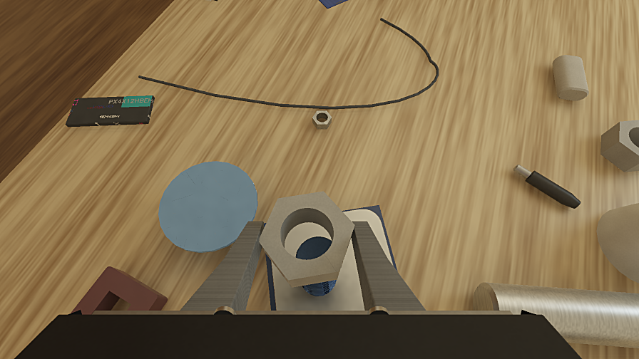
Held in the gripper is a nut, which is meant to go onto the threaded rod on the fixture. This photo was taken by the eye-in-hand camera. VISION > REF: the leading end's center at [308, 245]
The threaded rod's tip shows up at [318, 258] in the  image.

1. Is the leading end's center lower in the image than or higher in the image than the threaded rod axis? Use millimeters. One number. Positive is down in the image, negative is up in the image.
-5.3
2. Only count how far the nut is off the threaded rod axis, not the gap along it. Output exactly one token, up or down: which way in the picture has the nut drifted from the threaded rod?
up
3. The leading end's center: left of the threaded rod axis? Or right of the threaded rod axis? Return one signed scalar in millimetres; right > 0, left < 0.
-4.3
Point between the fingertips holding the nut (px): [307, 229]
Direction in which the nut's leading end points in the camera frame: [0.01, 0.46, 0.89]
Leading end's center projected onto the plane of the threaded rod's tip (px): [308, 245]
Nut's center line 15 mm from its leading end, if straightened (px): [307, 234]
